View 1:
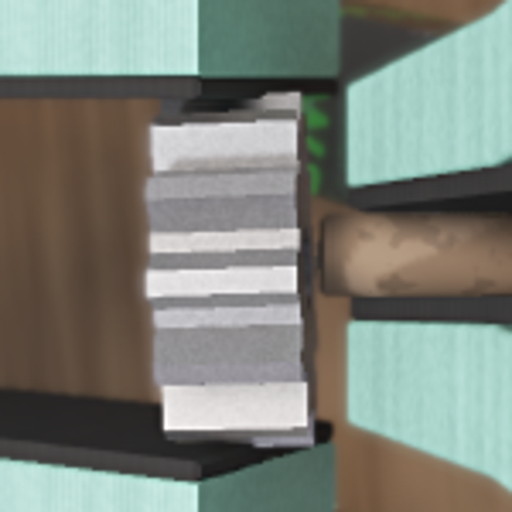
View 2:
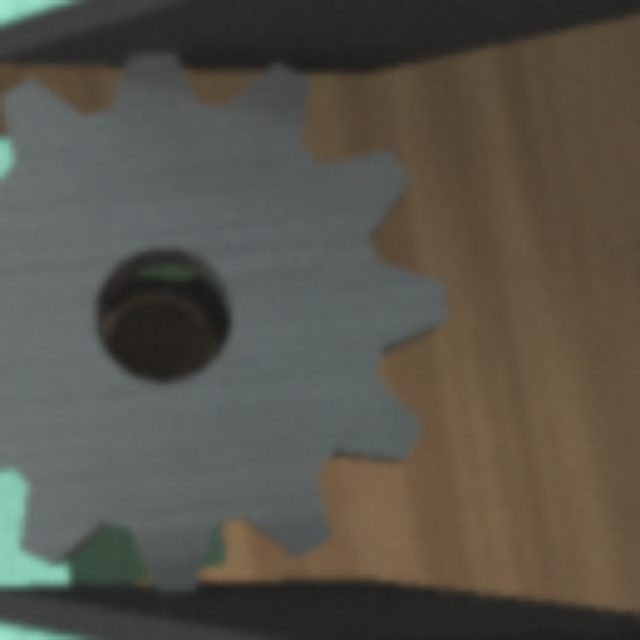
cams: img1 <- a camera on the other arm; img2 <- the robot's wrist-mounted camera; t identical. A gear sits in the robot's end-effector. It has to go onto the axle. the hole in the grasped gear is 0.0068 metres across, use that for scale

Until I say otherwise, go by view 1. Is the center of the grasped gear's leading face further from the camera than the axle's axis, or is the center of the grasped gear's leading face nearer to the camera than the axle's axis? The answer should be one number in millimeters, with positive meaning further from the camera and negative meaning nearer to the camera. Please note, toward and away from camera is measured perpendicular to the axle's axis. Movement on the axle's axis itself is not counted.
1
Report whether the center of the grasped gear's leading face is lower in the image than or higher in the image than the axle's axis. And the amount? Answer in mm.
lower, 1 mm
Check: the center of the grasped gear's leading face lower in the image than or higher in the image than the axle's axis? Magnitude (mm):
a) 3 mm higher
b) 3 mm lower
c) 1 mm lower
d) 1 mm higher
c
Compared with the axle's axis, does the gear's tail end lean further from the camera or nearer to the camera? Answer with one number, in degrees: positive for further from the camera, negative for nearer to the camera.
-1
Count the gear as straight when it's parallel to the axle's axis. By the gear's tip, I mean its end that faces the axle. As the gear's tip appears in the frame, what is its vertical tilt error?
Tip tilted up
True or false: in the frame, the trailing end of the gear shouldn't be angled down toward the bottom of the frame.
True
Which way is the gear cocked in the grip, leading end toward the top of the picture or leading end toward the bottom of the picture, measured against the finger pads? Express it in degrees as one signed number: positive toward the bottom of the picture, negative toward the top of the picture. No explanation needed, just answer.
-3
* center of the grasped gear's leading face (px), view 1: (307, 269)
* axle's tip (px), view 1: (320, 255)
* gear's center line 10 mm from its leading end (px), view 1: (180, 273)
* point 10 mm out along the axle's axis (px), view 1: (193, 256)
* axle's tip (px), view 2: (156, 351)
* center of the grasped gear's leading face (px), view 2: (167, 330)
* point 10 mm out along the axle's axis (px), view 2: (154, 345)
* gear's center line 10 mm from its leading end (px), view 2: (163, 316)
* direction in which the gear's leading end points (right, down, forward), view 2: [0.19, 0.05, 0.98]
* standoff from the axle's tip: 1 mm
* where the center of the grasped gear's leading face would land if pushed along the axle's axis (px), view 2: (167, 330)
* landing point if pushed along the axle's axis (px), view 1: (320, 269)
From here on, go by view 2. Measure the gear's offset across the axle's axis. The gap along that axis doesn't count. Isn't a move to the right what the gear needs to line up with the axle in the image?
No
